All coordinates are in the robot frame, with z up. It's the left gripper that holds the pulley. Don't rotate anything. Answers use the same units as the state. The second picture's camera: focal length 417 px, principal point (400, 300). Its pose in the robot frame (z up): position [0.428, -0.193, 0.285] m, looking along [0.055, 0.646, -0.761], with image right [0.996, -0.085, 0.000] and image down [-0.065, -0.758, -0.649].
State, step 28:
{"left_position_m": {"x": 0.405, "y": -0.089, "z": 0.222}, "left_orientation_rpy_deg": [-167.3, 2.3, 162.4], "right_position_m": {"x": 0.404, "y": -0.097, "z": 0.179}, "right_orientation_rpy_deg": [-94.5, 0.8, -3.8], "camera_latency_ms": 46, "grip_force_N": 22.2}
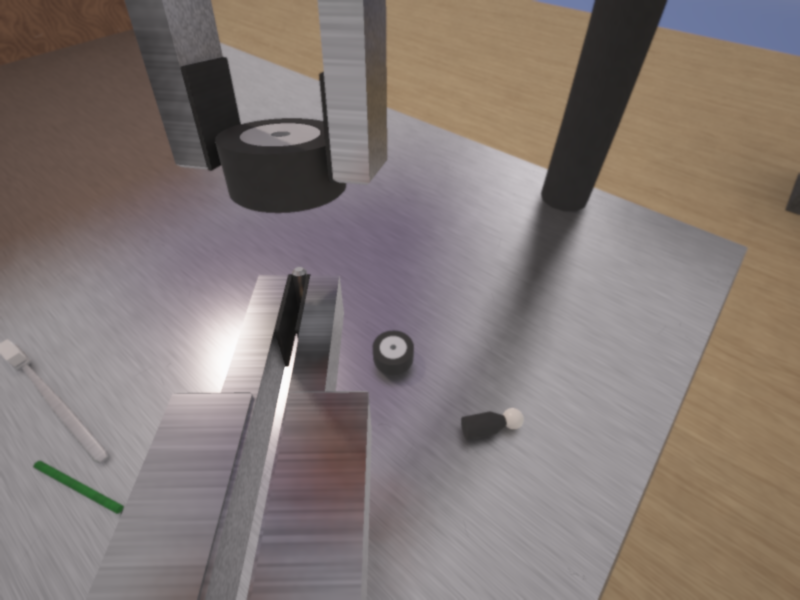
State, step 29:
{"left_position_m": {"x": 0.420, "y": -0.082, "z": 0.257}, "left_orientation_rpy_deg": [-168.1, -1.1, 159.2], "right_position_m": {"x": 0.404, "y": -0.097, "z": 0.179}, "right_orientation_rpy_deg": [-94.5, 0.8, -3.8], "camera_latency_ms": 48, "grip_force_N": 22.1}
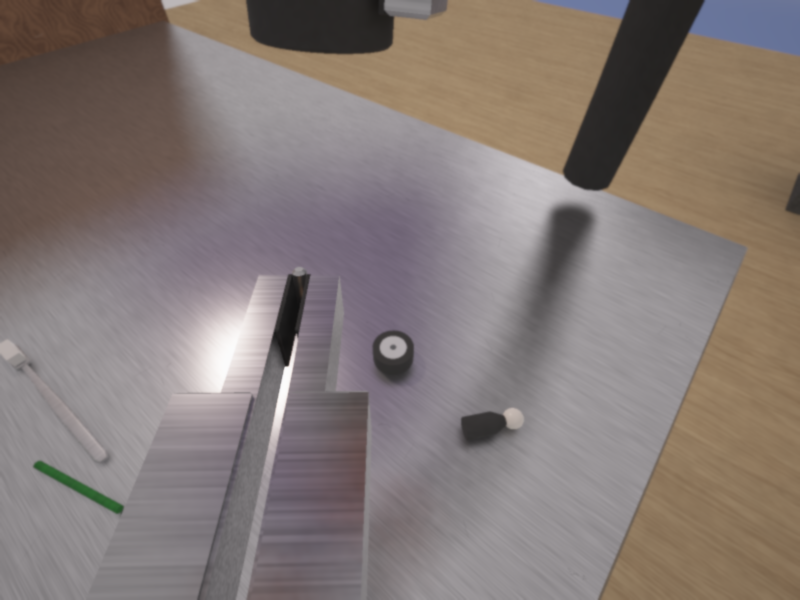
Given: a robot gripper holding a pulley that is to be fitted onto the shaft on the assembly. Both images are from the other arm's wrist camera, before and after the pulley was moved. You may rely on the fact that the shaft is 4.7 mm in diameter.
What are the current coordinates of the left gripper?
{"x": 0.420, "y": -0.082, "z": 0.257}

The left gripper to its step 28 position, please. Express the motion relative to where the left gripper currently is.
{"x": -0.015, "y": -0.007, "z": -0.035}

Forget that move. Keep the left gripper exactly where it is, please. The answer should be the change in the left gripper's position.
{"x": 0.000, "y": 0.000, "z": 0.000}
